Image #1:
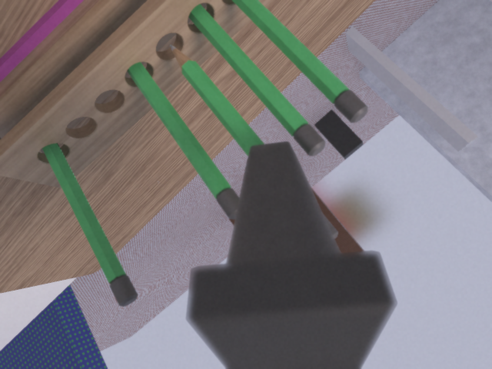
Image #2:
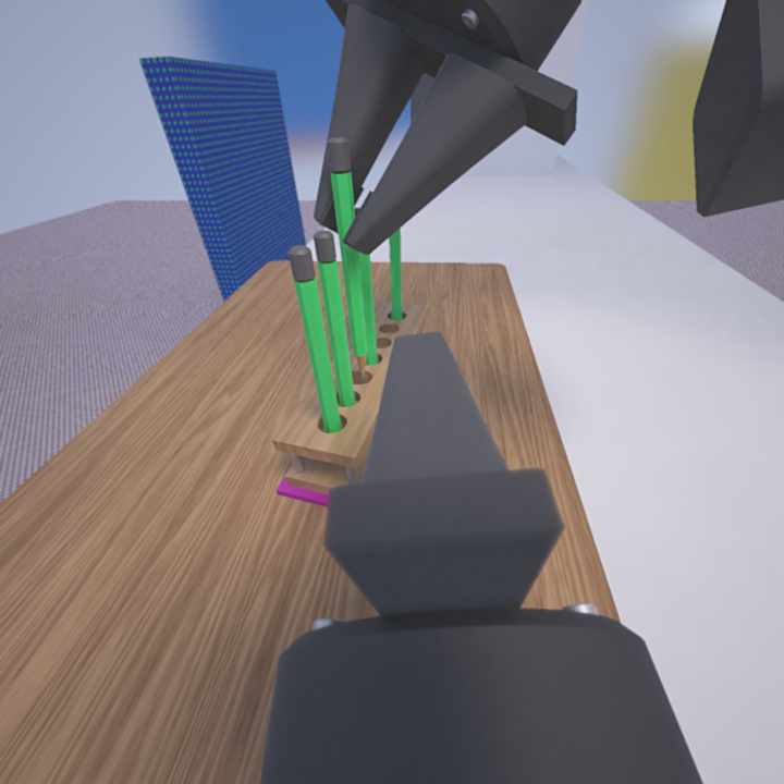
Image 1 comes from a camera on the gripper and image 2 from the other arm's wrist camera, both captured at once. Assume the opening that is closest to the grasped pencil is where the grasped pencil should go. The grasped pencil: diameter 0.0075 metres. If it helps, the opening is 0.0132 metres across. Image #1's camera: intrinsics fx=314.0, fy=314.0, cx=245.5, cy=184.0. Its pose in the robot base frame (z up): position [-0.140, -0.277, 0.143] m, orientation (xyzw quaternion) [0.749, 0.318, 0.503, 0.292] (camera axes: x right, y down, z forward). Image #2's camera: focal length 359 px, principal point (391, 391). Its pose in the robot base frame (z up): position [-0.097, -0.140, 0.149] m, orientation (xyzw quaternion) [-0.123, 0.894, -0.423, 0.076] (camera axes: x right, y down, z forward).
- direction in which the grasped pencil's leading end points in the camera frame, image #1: [-0.57, -0.75, 0.32]
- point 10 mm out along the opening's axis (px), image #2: (358, 361)
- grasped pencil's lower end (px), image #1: (170, 45)
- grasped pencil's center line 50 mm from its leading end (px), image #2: (353, 285)
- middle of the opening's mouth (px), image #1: (170, 47)
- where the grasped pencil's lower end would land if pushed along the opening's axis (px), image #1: (169, 43)
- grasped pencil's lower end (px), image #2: (363, 376)
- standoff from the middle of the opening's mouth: 1.4 mm
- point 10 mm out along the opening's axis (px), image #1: (181, 62)
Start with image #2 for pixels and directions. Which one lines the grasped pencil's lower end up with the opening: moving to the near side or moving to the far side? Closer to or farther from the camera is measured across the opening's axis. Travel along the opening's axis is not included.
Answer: far side
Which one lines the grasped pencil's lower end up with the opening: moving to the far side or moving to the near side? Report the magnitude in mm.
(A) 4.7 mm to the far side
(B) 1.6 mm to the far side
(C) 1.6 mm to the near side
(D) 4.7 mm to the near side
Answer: B
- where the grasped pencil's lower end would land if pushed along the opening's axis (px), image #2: (363, 378)
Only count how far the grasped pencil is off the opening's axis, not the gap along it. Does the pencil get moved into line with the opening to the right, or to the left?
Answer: left
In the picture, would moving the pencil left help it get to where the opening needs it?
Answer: Yes
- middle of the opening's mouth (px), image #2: (359, 376)
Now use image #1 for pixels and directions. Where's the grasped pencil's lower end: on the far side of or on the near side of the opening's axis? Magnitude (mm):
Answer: near side, 2.3 mm
